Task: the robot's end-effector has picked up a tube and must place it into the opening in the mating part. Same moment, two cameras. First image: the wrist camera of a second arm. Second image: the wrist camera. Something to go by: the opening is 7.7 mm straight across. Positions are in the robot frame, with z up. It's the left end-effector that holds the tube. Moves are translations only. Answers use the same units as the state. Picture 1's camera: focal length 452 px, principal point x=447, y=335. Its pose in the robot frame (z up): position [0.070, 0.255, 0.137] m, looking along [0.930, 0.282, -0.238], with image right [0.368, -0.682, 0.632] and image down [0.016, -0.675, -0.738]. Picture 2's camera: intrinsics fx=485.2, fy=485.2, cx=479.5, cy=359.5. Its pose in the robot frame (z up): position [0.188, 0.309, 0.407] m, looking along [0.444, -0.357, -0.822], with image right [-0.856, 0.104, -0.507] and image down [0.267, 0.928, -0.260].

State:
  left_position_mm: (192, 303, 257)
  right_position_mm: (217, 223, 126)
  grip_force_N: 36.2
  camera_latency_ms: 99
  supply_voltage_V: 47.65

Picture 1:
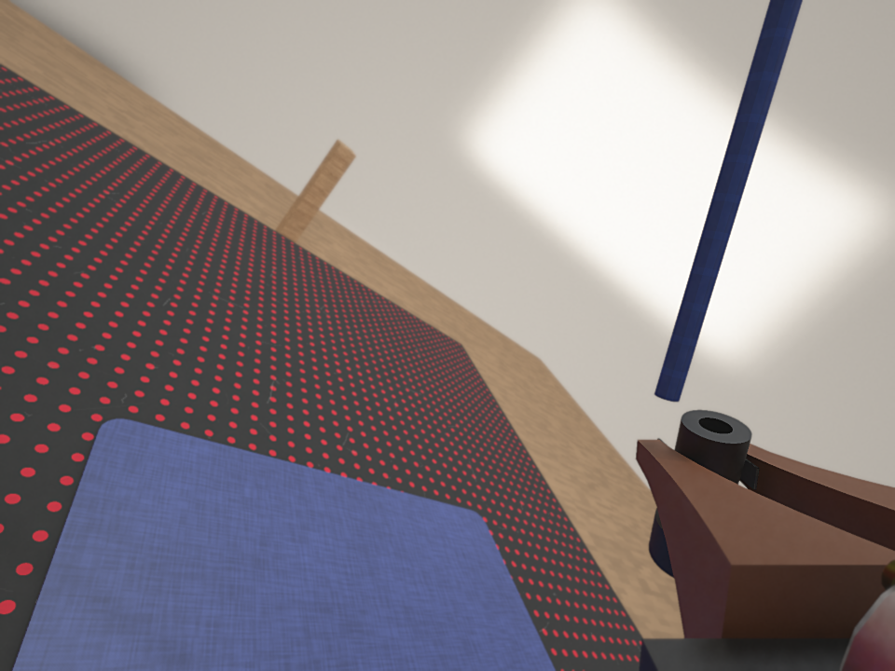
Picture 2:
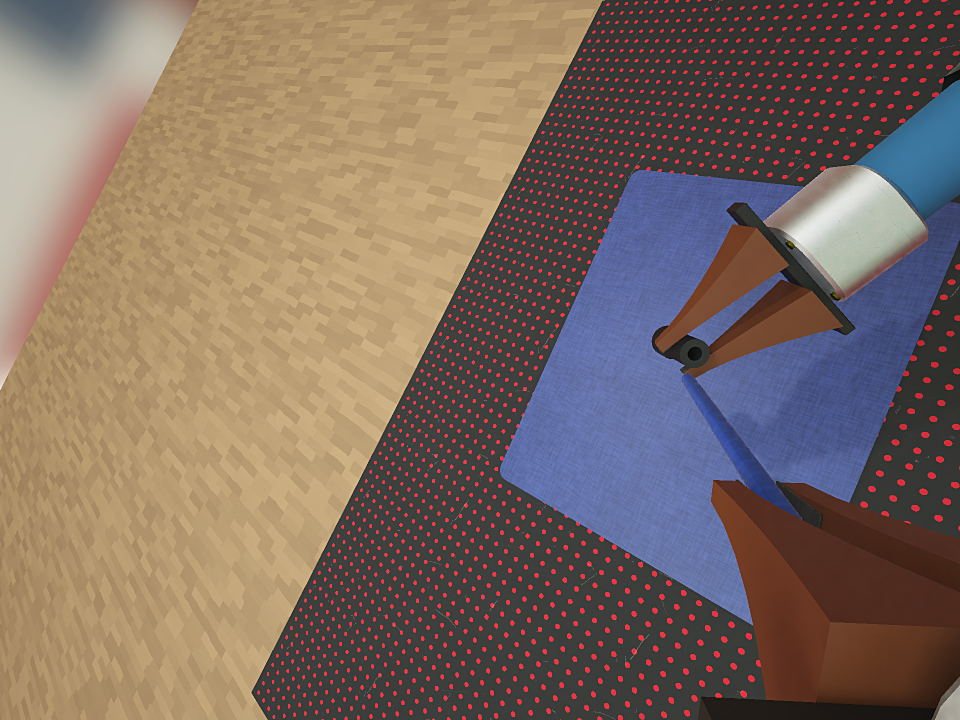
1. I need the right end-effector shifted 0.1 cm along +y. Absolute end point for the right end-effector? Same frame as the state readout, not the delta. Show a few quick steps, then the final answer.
Now at (217, 223, 126)
Move by (0, 1, 0)
x: 217 + 0 = 217
y: 223 + 1 = 224
z: 126 + 0 = 126
=> (217, 224, 126)

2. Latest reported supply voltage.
47.65 V
